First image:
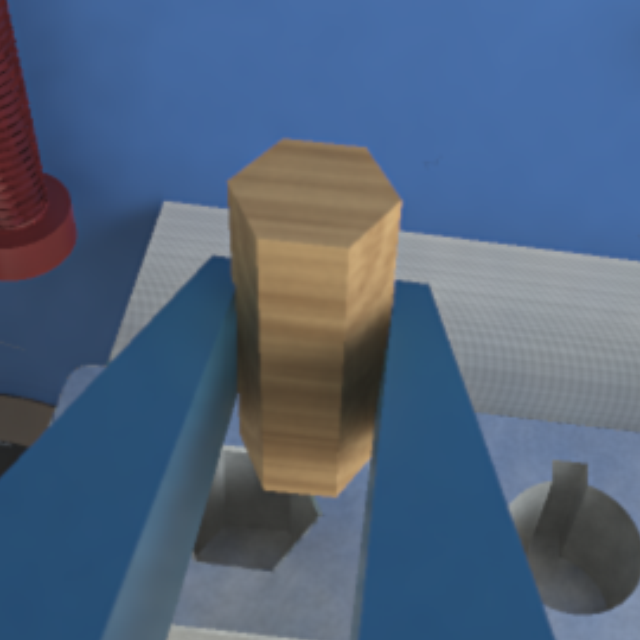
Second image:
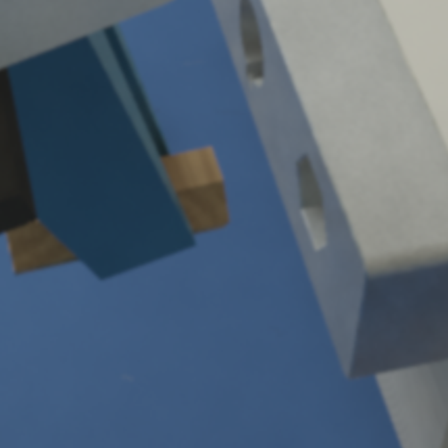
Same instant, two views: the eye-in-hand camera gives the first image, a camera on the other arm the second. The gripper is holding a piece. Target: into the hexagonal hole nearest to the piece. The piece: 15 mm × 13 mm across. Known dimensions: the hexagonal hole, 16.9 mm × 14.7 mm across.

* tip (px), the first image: [308, 441]
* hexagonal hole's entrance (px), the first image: [246, 505]
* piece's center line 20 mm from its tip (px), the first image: [311, 318]
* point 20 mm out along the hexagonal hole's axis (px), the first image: [246, 405]
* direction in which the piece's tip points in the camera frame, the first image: [-0.09, 0.73, 0.68]
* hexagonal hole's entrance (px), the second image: [310, 201]
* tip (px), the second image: [217, 187]
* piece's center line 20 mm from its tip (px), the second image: [102, 213]
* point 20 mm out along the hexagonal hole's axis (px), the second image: [194, 223]
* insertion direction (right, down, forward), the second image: [0.98, -0.17, 0.12]
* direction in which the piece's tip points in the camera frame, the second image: [0.97, -0.21, 0.12]
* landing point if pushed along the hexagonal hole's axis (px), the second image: [299, 172]
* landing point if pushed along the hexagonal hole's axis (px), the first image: [304, 510]
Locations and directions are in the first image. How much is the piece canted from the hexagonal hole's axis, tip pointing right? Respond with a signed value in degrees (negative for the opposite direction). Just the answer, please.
+1
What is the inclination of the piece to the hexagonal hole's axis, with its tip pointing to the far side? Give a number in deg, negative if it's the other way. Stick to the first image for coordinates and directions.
-2
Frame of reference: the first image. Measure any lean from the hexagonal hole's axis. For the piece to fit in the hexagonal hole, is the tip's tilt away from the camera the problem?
No
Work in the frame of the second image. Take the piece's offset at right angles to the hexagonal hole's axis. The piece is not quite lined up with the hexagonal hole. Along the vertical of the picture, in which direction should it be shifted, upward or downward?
Downward
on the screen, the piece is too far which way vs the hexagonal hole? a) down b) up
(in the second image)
b
